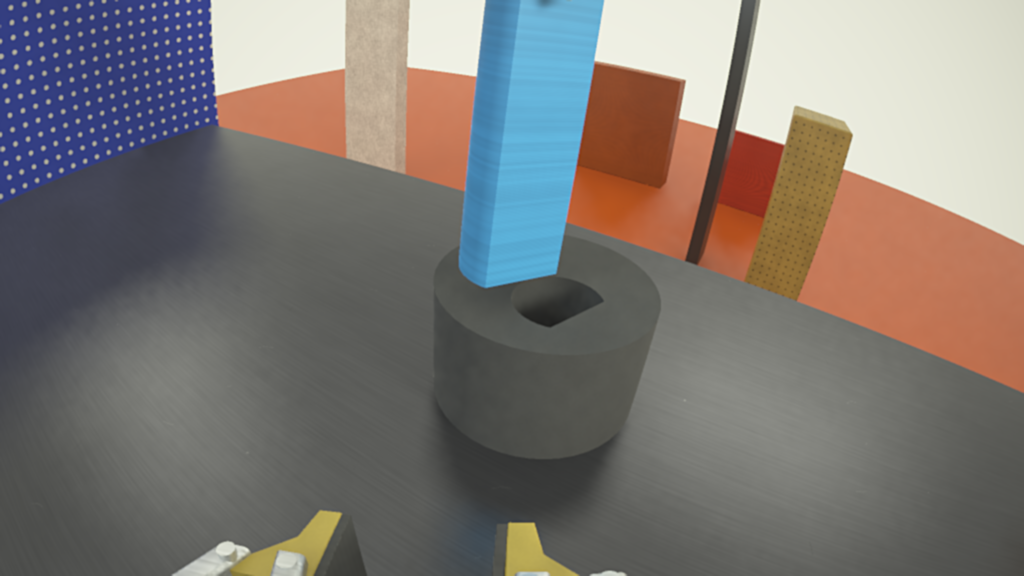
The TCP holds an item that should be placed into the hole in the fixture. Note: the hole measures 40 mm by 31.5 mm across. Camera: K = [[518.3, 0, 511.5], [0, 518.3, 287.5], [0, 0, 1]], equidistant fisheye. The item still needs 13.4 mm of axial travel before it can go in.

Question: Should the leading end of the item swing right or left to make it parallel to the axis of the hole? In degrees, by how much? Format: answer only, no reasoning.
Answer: Right, 2 degrees
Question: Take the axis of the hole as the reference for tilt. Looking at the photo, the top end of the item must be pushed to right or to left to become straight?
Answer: left
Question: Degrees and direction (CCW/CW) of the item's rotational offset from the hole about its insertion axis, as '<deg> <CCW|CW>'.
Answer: 11 CW
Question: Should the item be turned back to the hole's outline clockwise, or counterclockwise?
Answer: counterclockwise
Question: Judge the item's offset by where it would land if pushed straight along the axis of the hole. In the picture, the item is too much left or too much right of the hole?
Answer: Too much left
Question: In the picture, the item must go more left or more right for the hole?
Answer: More right
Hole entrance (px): (558, 301)
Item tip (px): (507, 266)
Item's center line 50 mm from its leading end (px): (524, 147)
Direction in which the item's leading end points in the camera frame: [-0.12, 0.84, 0.52]
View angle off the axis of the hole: 57 degrees
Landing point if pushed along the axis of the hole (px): (505, 294)
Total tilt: 2 degrees
